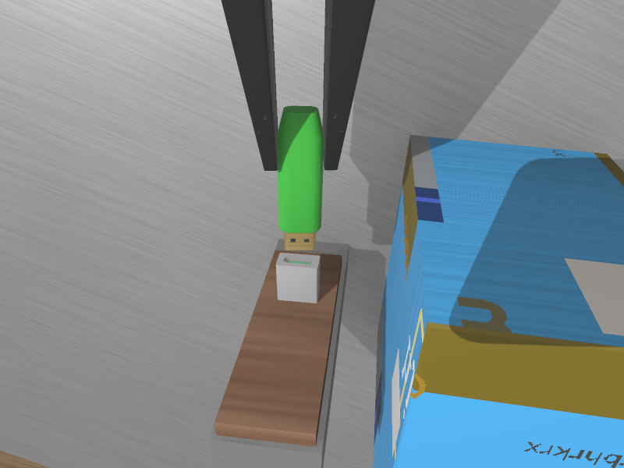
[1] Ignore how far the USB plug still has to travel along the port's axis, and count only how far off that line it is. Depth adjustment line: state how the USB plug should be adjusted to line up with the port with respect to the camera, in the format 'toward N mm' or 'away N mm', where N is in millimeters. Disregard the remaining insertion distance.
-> away 8.0 mm
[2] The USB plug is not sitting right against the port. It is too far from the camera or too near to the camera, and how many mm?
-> Too near to the camera, by 8.0 mm.
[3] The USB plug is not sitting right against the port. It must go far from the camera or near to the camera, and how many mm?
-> Far from the camera, by 8.0 mm.
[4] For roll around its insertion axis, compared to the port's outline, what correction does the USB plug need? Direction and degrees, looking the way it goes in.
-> Clockwise 9.1°
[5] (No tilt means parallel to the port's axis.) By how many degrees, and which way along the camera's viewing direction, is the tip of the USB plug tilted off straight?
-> 2.2° toward the camera
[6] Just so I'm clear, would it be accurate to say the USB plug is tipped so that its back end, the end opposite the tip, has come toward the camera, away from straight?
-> No
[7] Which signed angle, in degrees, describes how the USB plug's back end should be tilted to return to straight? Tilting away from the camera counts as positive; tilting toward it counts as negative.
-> -2.2°
